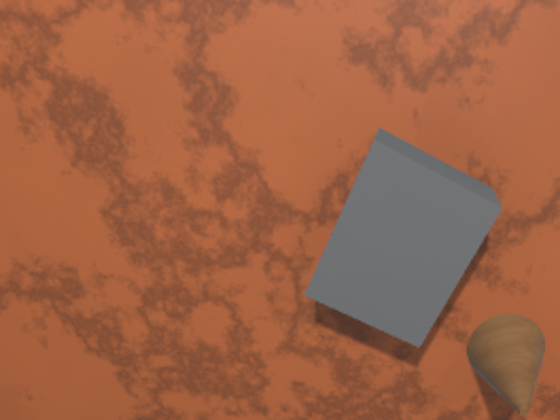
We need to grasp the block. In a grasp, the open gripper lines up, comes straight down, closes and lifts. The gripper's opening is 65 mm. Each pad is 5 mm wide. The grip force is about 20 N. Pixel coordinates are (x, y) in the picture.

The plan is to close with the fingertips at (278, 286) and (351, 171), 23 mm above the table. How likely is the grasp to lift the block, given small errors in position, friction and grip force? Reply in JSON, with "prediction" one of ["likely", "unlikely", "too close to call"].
{"prediction": "unlikely"}
